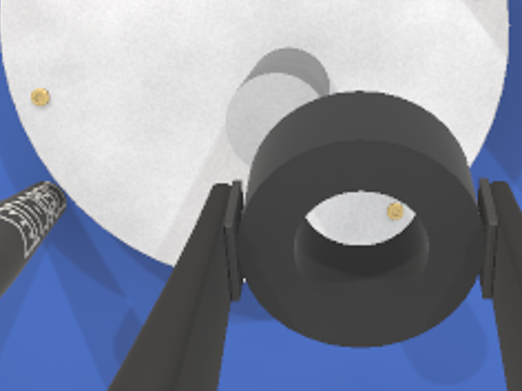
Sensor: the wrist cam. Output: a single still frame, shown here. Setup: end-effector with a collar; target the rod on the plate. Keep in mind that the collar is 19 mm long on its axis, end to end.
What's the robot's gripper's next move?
Tilt the collar's back end 15 deg toward the top of the picture, pivoting on its leading end. Move the collar 17 mm to the left and 7 mm toward the top of the picture. Then guide it straight on.
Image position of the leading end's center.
(359, 193)
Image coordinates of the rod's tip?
(276, 124)
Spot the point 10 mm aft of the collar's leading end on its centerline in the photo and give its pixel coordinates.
(360, 222)
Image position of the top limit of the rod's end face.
(275, 73)
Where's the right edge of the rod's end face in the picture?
(327, 124)
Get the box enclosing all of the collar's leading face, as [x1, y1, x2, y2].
[249, 90, 471, 285]
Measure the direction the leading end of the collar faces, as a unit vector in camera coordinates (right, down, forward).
[-0.01, -0.52, 0.85]
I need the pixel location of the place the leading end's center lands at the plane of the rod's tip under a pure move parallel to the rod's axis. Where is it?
(356, 156)
